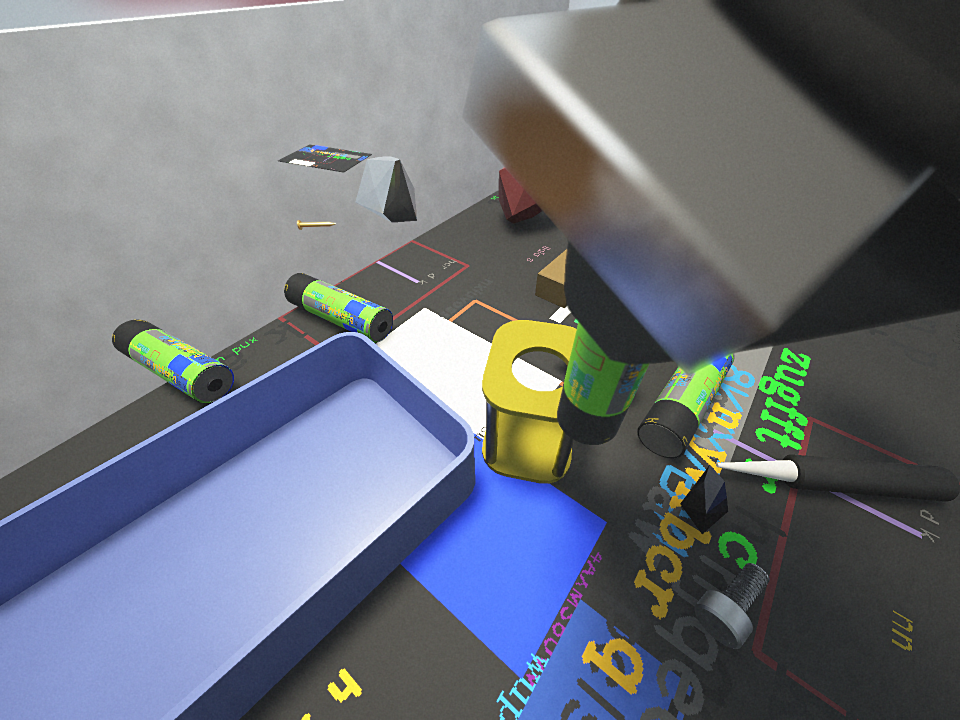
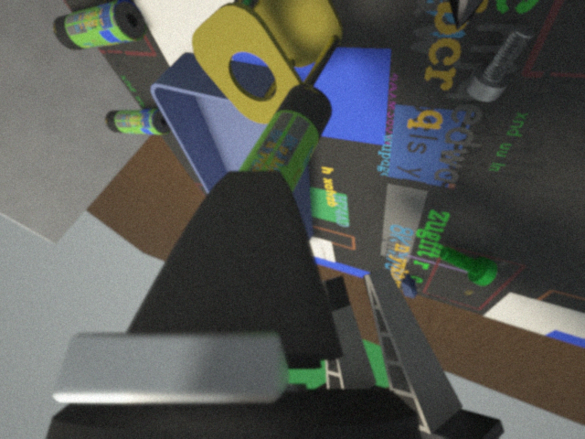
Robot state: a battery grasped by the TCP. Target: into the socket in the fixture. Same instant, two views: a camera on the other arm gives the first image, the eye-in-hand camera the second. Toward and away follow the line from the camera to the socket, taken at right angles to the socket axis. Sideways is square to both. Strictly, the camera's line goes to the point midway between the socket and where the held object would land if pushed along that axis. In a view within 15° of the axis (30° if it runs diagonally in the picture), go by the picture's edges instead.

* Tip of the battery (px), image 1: (587, 418)
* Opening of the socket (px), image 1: (541, 367)
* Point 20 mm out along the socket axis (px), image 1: (547, 329)
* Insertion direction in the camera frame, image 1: [0.00, 0.68, 0.73]
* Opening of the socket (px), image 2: (252, 78)
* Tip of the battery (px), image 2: (309, 105)
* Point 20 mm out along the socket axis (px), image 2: (229, 109)
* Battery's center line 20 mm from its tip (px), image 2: (290, 138)
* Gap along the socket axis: 0 mm
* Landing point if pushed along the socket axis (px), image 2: (309, 105)
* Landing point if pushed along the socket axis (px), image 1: (587, 418)

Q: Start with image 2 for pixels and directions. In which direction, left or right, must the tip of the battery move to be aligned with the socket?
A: Left

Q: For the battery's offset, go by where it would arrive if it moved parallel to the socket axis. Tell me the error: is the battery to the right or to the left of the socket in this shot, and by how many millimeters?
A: To the right, 26 millimeters

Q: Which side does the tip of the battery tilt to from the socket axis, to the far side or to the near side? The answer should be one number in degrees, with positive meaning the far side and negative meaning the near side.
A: 0.0

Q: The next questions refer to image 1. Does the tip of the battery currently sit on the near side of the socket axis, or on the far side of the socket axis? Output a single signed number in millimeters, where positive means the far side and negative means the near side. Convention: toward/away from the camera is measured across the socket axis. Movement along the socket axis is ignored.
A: -18

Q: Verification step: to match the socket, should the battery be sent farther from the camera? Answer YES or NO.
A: YES

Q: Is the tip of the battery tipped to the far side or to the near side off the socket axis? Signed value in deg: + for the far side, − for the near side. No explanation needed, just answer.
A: 0.0
